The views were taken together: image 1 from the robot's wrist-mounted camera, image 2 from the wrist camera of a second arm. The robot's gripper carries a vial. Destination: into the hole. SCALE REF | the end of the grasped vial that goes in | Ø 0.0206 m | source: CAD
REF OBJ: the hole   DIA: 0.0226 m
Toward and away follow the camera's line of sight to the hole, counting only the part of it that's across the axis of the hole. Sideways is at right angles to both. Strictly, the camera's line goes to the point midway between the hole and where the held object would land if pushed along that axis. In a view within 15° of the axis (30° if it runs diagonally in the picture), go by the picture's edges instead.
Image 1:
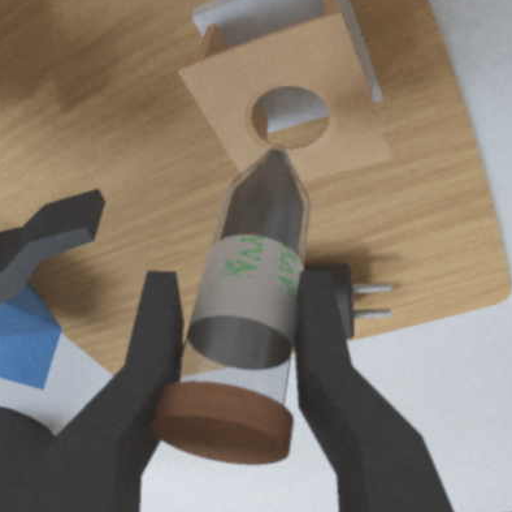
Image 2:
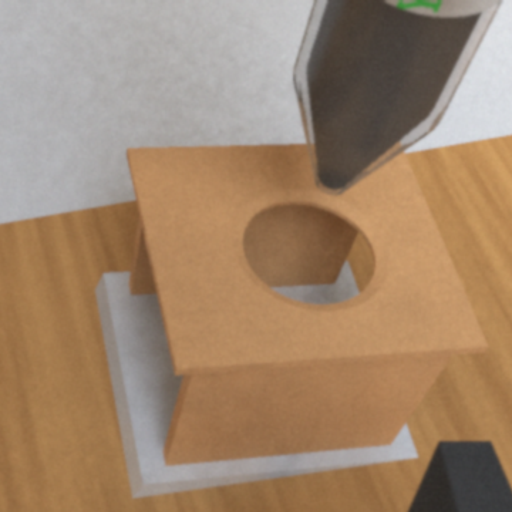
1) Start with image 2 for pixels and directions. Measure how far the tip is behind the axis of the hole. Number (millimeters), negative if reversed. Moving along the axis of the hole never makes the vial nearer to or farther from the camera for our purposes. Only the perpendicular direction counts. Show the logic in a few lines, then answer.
Image 2: tip at (331, 181), hole at (310, 247)
Image 1: tip at (277, 154), hole at (290, 120)
Let g be the gap along the axis, d the offset away from image 2's camera, and s the offset to the right in image 2
s ≈ -0.8 mm
In image 2 it looks 9.9 mm out along the axis: 0.71 g + 0.7 d = 9.9
In image 1 it looks -3.0 mm across the axis (right is positive): 0.99 d - 0.14 s = -3.0
Solving: g = 17.0 mm, d = -3.1 mm
Answer: -3.1
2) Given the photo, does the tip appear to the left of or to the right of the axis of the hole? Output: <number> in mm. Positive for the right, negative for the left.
-0.8
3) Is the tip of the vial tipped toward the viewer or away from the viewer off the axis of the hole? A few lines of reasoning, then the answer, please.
If it were straight, the vial would be seen about 49° from end-on
It's seen about 44° from end-on
Its rear end leans 49 - 44 = 5° toward the viewer, so its tip points away from the viewer
Answer: away
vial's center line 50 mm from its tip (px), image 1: (245, 314)
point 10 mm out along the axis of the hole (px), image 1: (289, 141)
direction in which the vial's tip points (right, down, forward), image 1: [0.15, -0.77, 0.61]
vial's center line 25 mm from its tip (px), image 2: (386, 45)
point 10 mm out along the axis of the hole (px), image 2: (327, 204)
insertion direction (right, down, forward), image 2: [-0.13, 0.52, 0.85]
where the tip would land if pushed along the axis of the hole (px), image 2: (301, 258)
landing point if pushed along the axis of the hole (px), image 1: (279, 116)
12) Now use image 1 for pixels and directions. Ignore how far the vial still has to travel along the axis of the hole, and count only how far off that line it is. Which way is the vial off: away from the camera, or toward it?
toward
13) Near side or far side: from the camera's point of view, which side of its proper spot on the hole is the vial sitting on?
Near side
